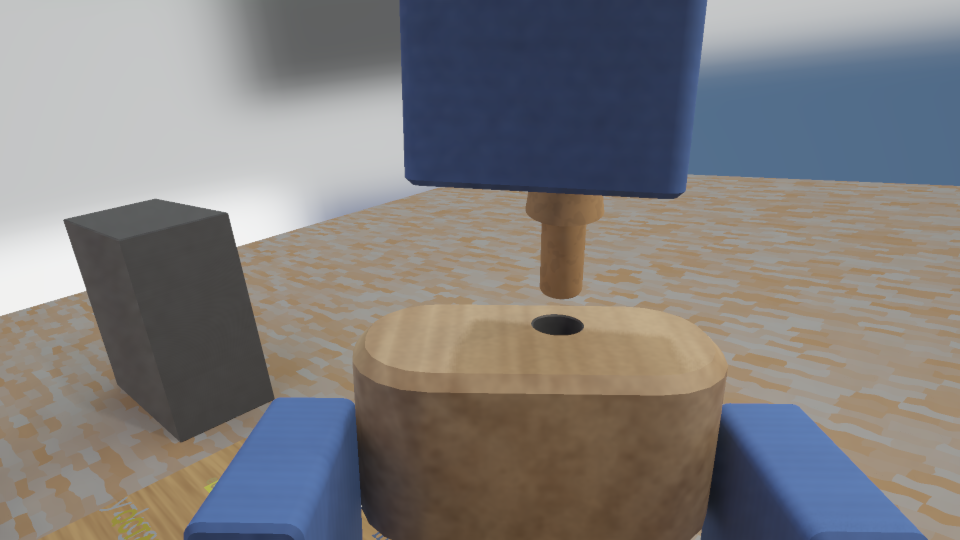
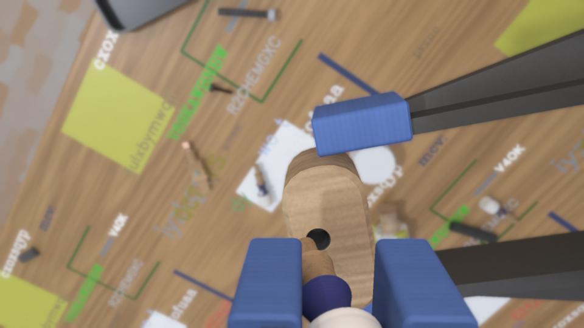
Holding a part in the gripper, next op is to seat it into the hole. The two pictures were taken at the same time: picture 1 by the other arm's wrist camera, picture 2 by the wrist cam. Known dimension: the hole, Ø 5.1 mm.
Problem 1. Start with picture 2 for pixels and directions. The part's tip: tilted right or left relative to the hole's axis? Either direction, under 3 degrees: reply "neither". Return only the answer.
left
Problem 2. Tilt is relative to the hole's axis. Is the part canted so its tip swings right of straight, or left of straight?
Left
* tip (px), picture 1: (560, 288)
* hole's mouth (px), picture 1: (557, 324)
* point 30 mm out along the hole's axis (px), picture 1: (573, 10)
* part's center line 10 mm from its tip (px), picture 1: (564, 200)
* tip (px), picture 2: (304, 246)
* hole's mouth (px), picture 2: (318, 239)
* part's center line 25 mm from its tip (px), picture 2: (333, 323)
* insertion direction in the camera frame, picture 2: [0.04, -0.28, 0.96]
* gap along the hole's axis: 3 mm
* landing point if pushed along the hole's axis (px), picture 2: (305, 240)
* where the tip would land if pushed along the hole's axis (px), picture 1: (559, 313)
